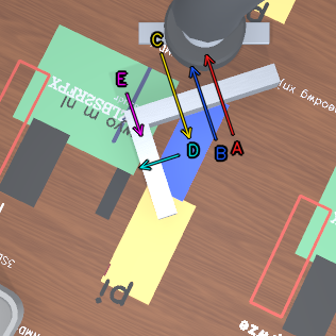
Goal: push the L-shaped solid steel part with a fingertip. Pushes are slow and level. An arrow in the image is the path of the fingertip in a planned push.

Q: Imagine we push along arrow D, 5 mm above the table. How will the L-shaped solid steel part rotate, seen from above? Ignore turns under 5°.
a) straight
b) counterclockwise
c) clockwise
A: c
